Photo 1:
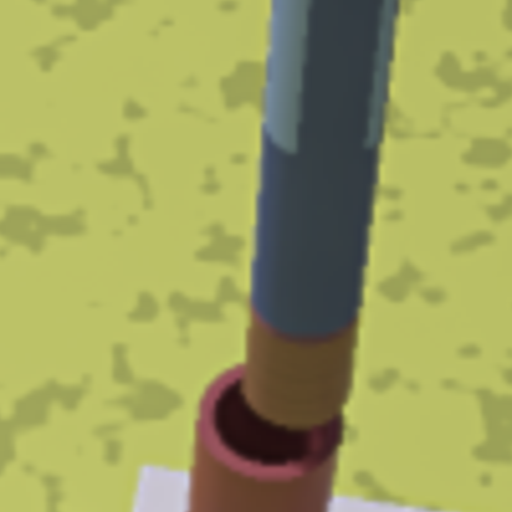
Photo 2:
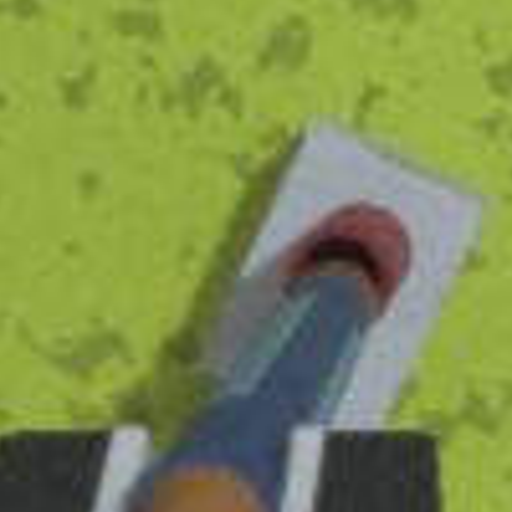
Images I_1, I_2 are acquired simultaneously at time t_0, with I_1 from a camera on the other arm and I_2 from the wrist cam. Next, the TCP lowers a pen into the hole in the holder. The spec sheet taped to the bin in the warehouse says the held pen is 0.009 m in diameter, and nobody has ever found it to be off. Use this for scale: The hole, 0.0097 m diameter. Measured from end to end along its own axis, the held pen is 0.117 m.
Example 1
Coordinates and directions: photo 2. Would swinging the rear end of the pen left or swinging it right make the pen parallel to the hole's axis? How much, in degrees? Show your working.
Leading end at x=337, y=300
50 mm back along its center line: x=292, y=377
If it were straight, that would be at x=267, y=390
The difference has a component of 25.2 px right
At about 11.81 px/mm, that's 25.2 / 11.81 = 2.1 mm
Its rear end leans asin(2.1 / 50) = 2° that way, so its leading end points left
=> left, 2 degrees
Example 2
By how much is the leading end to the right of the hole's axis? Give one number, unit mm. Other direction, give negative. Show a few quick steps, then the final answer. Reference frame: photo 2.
Leading end at x=337, y=300, hole at x=339, y=279
Gap along the axis ≈ 2.6 mm
Pushed straight in, it lands at x=340, y=297
Its miss has a component of 0.5 px right
Scale that way ≈ 9.0 px/mm
Offset = 0.5 / 9.0 = 0.1 mm
=> 0.1
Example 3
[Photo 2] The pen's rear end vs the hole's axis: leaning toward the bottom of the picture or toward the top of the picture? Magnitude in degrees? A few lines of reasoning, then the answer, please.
Leading end at x=337, y=300
50 mm back along its center line: x=292, y=377
If it were straight, that would be at x=267, y=390
The difference has a component of 12.3 px toward the top of the picture
At about 11.61 px/mm, that's 12.3 / 11.61 = 1.1 mm
Its rear end leans asin(1.1 / 50) = 1° that way, so its leading end points toward the bottom of the picture
=> up, 1 degree
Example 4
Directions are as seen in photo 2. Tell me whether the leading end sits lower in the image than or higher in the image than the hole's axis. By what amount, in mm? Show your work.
Leading end at x=337, y=300, hole at x=339, y=279
Gap along the axis ≈ 2.6 mm
Pushed straight in, it lands at x=340, y=297
Its miss has a component of 18.2 px toward the bottom of the picture
Scale that way ≈ 8.92 px/mm
Offset = 18.2 / 8.92 = 2.0 mm
=> lower, 2.0 mm
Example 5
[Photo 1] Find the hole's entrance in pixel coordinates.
x=270, y=418
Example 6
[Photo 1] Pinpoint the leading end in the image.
x=296, y=392
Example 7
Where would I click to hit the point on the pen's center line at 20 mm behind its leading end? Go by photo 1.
x=314, y=215
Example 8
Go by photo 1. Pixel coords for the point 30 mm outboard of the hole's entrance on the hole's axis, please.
x=308, y=158
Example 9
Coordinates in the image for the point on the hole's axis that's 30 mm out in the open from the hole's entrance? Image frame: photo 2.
x=302, y=323
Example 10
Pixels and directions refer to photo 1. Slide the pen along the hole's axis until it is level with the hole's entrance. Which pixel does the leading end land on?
x=293, y=412
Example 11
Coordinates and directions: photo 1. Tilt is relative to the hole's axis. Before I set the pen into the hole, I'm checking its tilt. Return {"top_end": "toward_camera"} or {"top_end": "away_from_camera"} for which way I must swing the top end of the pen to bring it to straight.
{"top_end": "toward_camera"}
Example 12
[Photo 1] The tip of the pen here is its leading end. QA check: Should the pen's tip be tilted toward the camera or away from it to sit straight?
The tip should be tilted 2° away from the camera.
